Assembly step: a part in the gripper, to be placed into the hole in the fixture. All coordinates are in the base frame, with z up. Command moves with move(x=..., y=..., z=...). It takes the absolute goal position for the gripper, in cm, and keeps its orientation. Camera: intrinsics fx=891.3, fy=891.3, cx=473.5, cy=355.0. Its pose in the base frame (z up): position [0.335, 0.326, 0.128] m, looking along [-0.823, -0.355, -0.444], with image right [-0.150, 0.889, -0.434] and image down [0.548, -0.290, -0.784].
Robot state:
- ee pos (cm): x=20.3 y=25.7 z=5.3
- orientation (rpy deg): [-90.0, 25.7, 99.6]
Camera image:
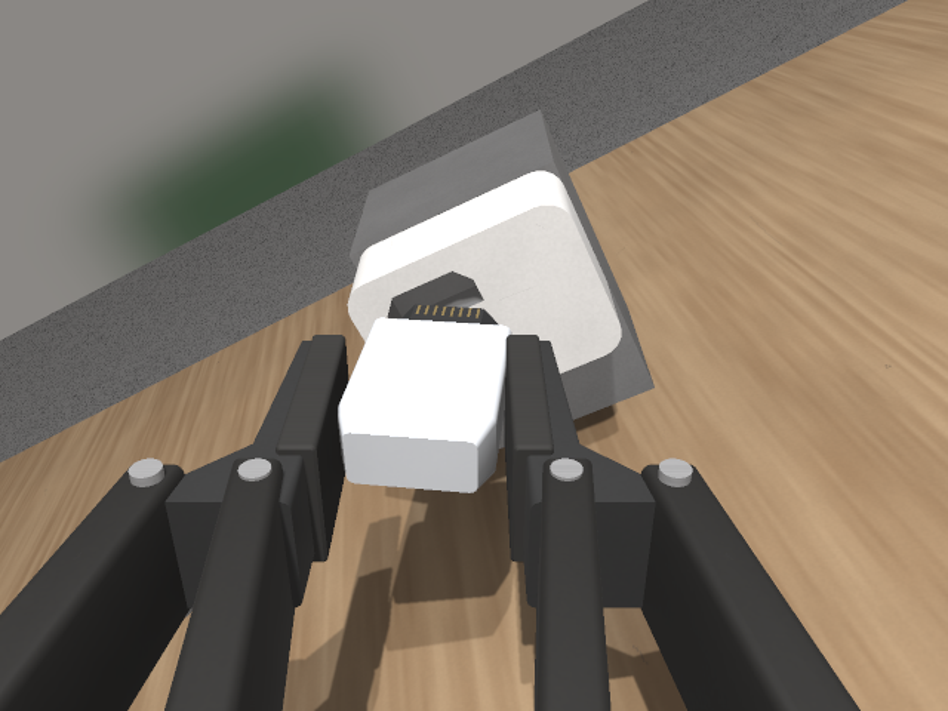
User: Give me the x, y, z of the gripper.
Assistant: x=20.3 y=25.7 z=5.3
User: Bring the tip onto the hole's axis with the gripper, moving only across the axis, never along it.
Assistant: move(x=20.4, y=25.4, z=5.6)
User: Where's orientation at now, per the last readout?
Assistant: [-90.0, 25.7, 99.6]
